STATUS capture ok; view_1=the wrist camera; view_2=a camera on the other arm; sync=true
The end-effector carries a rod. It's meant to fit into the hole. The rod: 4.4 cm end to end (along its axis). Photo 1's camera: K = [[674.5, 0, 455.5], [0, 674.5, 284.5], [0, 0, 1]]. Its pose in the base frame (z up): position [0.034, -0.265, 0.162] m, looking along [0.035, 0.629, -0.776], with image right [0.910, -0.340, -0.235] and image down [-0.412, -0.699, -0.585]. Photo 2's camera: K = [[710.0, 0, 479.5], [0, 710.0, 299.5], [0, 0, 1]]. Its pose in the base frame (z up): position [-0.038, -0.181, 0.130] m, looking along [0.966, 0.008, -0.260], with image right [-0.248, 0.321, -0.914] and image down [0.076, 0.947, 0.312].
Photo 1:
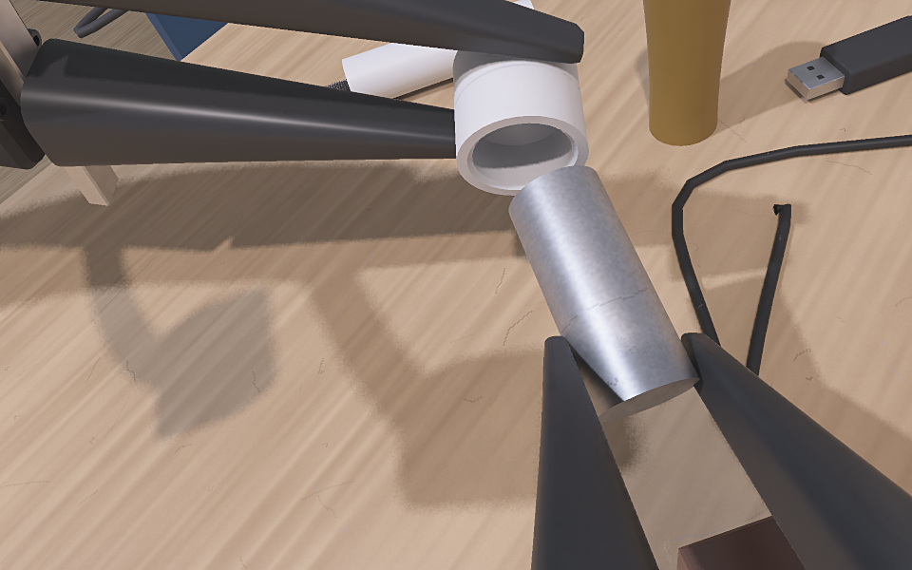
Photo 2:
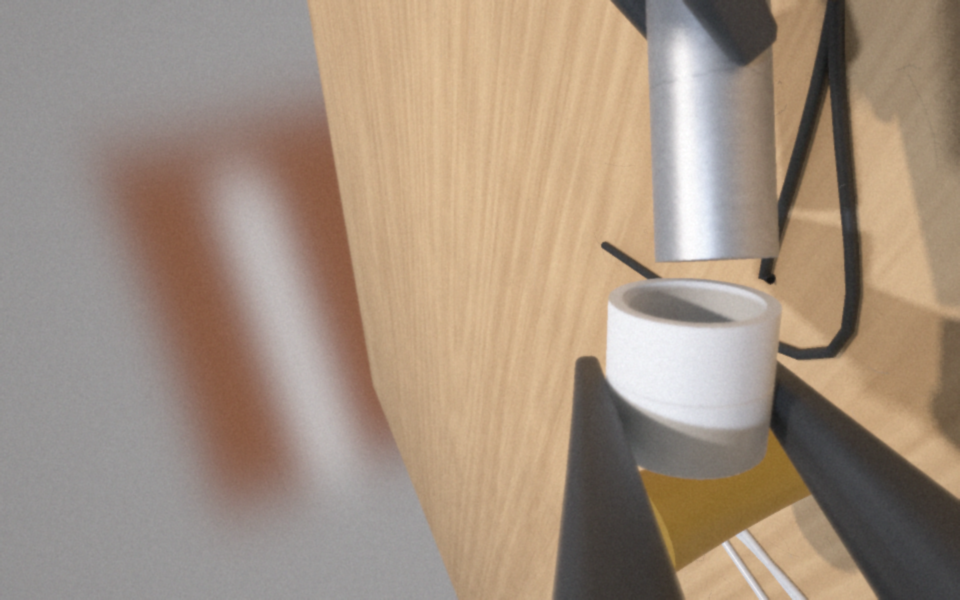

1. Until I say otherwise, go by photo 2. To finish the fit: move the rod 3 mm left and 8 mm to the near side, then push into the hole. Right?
Not yet. Swing the rod's rear end 6° right and 15° to the near side, pivoting on its tip. Then make that move, and guide it straight in.
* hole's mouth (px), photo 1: (522, 159)
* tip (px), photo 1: (553, 195)
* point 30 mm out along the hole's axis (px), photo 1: (535, 299)
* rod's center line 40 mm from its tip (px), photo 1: (637, 378)
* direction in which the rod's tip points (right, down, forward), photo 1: [-0.31, -0.86, 0.40]
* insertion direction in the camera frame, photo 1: [-0.03, -0.90, 0.43]
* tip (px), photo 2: (715, 259)
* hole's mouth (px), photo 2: (692, 300)
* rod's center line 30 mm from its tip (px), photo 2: (709, 74)
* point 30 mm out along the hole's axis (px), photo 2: (706, 99)
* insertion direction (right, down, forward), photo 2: [0.02, 0.95, 0.30]
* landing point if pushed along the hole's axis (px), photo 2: (713, 286)
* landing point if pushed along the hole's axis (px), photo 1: (551, 176)
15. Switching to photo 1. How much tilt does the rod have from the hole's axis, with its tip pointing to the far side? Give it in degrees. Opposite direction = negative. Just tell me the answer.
-4
